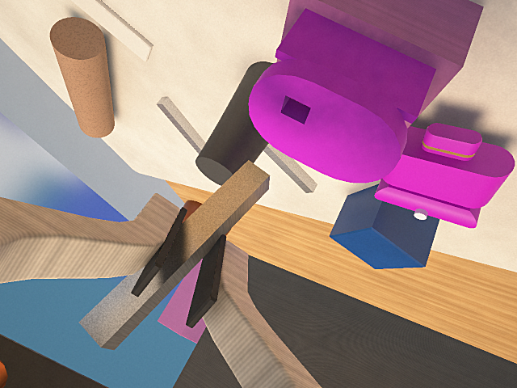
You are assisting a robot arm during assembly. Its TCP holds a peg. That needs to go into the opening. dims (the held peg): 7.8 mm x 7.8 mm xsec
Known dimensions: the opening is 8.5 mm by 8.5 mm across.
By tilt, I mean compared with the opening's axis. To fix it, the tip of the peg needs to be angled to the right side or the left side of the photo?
It needs to be angled to the left side.

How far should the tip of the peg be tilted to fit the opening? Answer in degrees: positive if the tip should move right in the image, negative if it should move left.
-13°

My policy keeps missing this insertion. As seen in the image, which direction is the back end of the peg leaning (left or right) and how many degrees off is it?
Left, 13 degrees

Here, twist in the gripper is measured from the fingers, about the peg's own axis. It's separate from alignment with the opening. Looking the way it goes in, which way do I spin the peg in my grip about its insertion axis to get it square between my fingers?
Clockwise

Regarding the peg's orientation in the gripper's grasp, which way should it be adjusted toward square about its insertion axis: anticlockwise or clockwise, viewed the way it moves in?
Clockwise

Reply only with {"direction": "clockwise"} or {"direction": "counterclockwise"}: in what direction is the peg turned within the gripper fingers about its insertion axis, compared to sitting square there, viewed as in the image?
{"direction": "counterclockwise"}

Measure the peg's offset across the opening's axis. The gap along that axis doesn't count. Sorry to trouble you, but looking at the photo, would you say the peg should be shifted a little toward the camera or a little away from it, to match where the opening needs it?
toward

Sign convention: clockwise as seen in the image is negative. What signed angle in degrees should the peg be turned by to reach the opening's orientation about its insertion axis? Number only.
-8

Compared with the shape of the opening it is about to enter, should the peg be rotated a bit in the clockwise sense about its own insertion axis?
Yes

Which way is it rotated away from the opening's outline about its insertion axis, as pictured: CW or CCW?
CCW
